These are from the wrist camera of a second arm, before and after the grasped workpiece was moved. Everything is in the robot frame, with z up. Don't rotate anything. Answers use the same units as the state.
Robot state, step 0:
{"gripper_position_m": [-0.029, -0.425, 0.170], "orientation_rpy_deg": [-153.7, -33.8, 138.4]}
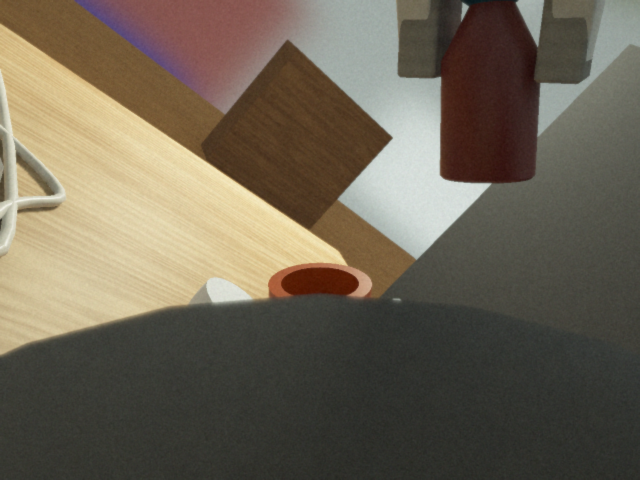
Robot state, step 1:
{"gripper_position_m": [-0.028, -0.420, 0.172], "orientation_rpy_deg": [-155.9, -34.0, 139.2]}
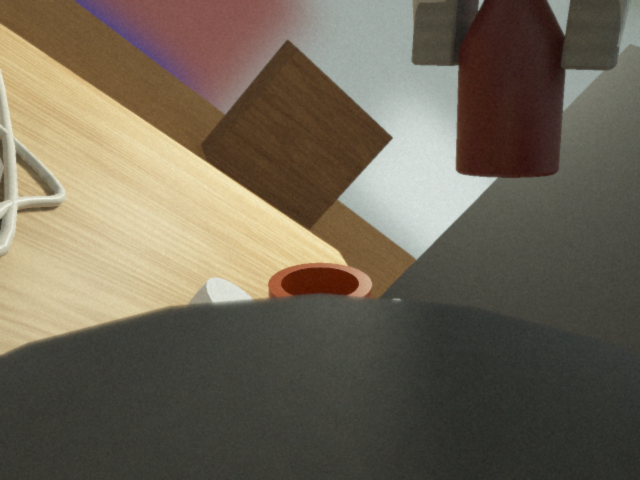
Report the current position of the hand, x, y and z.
[-0.028, -0.420, 0.172]
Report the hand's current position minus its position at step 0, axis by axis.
[0.001, 0.005, 0.002]
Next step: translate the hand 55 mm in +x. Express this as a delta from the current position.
[0.055, 0.000, 0.000]
